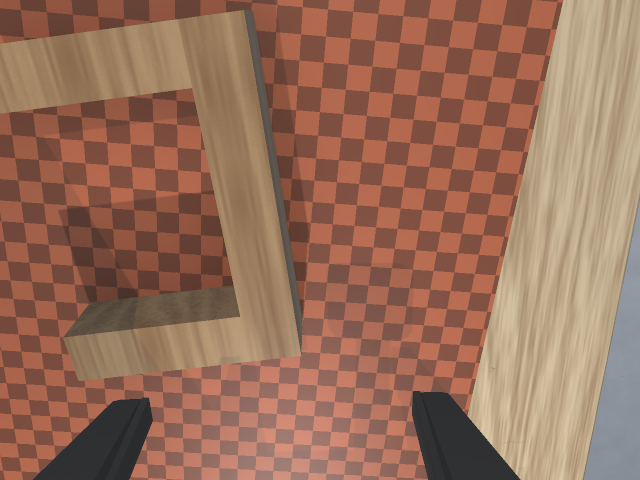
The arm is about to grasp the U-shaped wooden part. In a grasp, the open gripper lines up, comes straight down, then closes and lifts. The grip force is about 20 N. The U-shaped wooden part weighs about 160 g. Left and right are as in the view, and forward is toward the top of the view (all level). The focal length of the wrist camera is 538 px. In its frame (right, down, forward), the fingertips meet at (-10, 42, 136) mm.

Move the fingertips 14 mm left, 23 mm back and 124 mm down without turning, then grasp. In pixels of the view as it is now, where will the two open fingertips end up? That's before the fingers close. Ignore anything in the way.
(198, 275) and (335, 272)

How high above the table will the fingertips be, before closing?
18 mm

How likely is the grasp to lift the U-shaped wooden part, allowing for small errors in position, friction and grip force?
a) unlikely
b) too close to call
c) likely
c
